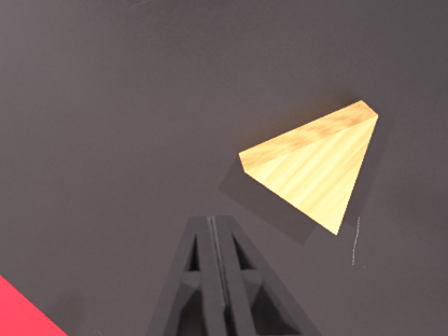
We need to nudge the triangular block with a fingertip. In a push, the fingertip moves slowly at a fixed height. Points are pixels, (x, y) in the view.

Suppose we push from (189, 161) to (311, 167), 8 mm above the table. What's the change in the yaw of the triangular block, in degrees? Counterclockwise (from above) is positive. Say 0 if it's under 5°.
0
